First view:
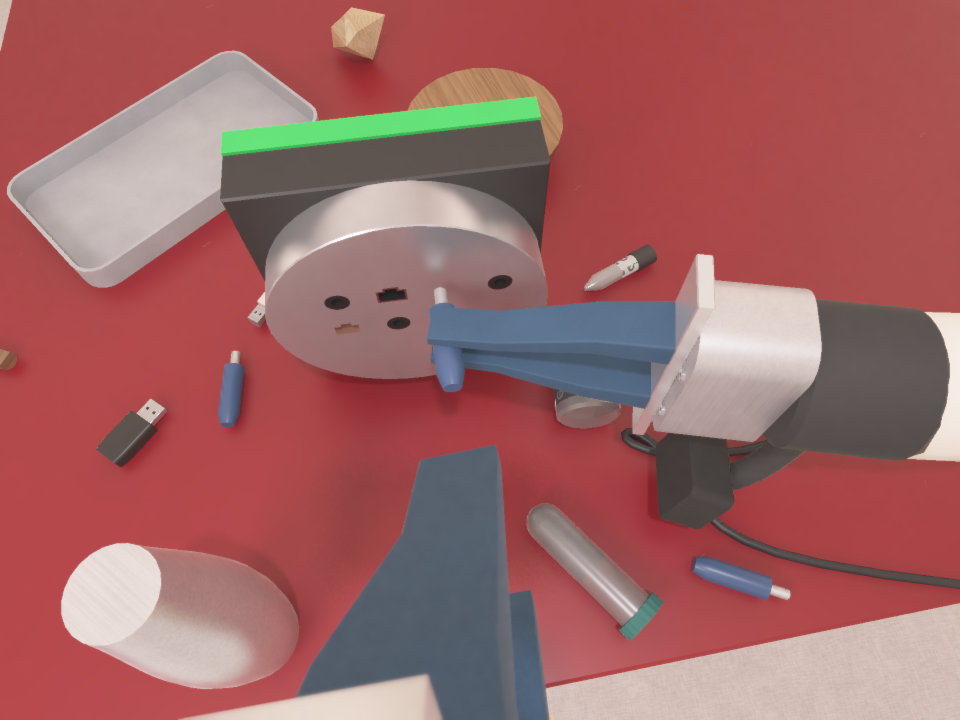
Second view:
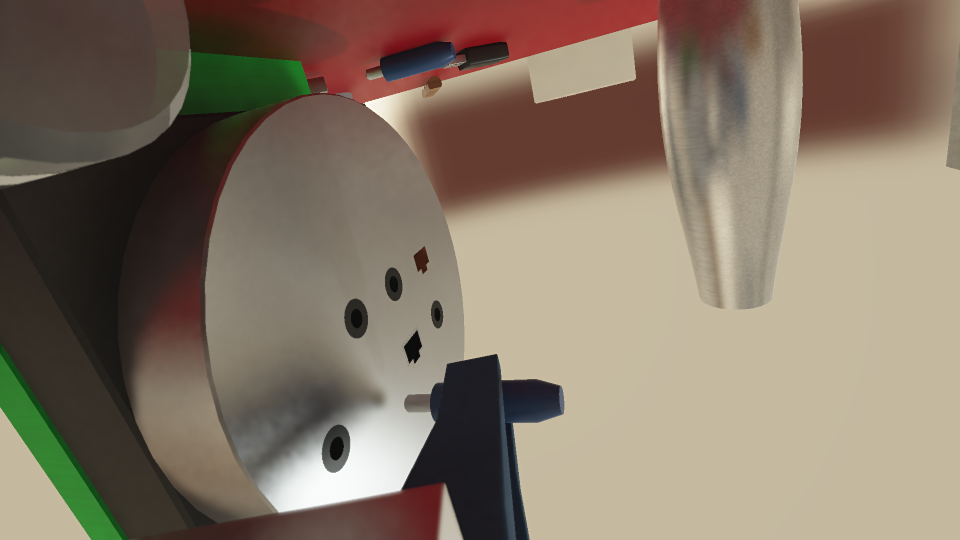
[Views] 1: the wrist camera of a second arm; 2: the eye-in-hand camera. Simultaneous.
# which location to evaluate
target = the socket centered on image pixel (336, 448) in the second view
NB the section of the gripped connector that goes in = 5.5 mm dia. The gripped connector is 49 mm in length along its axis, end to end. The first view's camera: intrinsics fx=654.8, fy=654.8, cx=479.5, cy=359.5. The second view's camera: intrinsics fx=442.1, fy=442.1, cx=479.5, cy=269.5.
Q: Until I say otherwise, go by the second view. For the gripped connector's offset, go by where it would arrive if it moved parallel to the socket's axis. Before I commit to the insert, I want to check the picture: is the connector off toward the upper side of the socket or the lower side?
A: It's off toward the upper side in the picture.

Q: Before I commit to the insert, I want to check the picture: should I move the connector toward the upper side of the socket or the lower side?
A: Move it toward the lower side in the picture.

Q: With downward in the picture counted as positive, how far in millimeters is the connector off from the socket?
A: -12.0 mm

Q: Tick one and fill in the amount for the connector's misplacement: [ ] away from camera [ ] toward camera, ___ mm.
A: Away from camera, 26.8 mm

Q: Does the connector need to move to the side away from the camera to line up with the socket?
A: No
